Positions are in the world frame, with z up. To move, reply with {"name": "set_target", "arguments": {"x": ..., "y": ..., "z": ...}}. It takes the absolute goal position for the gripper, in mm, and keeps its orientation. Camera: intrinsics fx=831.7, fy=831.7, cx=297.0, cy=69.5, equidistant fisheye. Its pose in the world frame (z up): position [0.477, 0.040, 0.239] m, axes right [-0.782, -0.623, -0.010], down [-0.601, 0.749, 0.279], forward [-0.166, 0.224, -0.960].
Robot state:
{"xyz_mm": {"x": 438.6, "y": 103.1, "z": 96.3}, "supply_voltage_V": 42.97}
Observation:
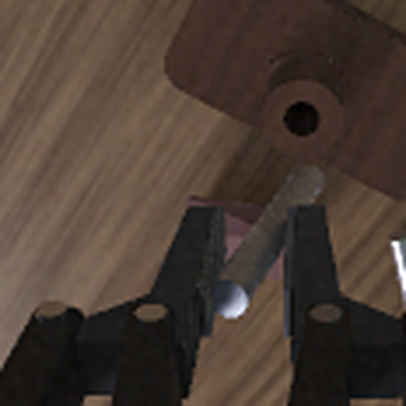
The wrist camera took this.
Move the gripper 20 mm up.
{"name": "set_target", "arguments": {"x": 438.6, "y": 103.1, "z": 116.3}}
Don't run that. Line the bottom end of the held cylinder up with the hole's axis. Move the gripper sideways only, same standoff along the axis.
{"name": "set_target", "arguments": {"x": 442.3, "y": 101.0, "z": 96.3}}
